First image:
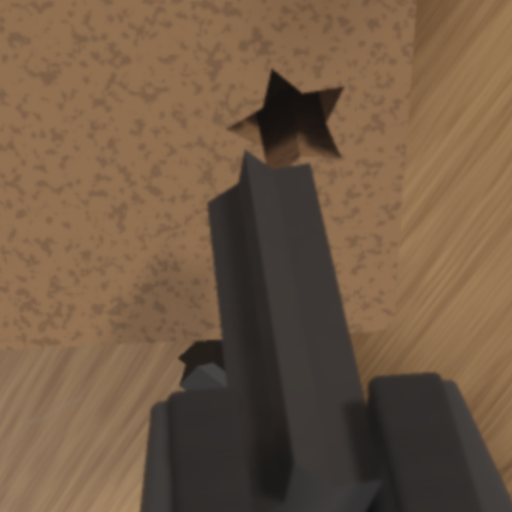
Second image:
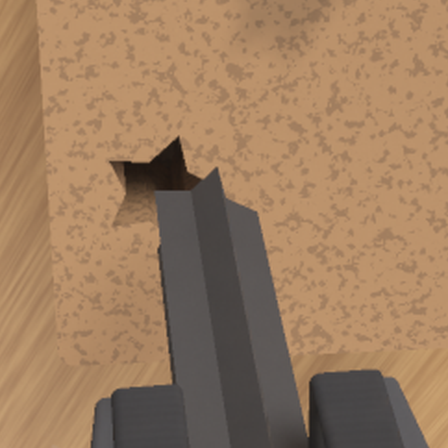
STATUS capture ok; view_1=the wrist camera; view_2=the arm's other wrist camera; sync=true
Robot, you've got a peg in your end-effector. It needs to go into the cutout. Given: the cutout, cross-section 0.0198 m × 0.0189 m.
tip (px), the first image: (264, 197)
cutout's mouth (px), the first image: (290, 125)
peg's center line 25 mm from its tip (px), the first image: (277, 278)
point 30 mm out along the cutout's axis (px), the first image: (309, 212)
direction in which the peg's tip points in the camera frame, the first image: [0.01, -0.63, 0.78]
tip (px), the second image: (201, 216)
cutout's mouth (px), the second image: (160, 191)
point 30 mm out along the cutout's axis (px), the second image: (170, 281)
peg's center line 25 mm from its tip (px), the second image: (214, 297)
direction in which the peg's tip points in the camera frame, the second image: [0.01, -0.63, 0.78]
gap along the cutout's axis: 17 mm
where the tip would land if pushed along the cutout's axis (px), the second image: (193, 168)
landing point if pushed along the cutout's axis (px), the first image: (255, 149)

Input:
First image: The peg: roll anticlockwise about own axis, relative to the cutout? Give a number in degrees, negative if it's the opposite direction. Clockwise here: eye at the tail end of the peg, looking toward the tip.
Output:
+2

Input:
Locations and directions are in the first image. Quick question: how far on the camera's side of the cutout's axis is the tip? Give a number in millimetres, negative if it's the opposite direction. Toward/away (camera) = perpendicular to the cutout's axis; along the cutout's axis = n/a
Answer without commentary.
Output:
-3

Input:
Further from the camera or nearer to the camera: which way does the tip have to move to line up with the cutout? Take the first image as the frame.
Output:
nearer

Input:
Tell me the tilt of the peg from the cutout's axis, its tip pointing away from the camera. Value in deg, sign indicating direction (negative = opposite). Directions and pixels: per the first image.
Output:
0
